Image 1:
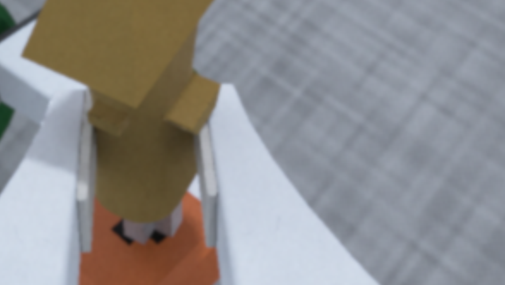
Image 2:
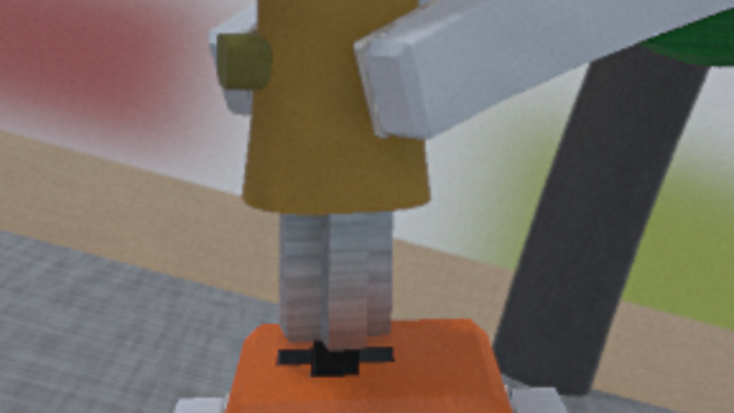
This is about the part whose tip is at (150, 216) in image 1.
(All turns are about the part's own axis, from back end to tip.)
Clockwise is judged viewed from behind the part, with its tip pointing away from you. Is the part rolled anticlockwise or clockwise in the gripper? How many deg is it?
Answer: Clockwise, 32 degrees
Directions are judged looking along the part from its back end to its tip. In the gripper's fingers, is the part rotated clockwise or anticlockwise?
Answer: Clockwise
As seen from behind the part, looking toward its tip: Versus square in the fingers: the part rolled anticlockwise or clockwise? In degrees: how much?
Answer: Clockwise, 32 degrees
